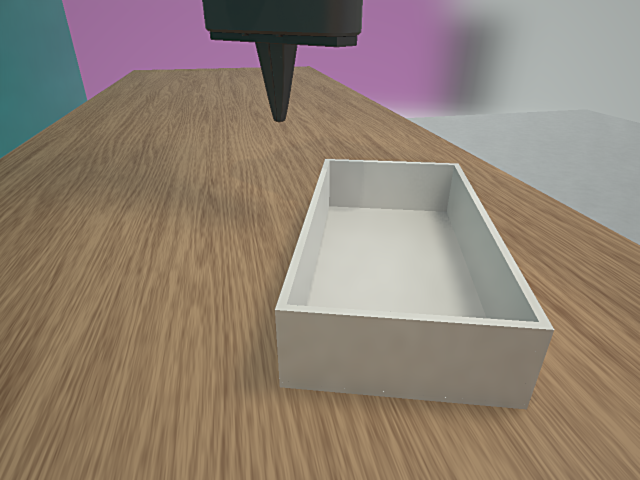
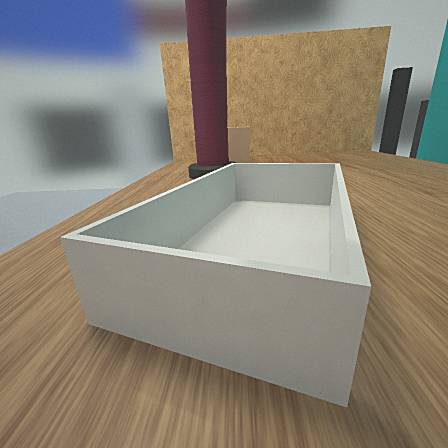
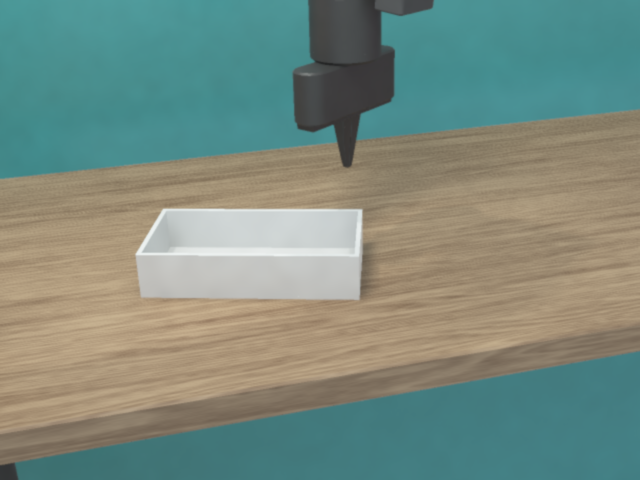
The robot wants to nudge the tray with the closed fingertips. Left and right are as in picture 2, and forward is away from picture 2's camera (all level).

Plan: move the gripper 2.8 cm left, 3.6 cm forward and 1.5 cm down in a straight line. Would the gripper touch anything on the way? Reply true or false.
false
